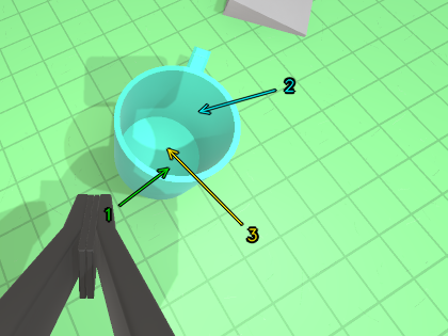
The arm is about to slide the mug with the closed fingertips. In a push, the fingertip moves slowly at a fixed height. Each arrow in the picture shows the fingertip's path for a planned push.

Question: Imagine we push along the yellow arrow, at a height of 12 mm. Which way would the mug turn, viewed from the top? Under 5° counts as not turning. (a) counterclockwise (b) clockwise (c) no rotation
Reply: c
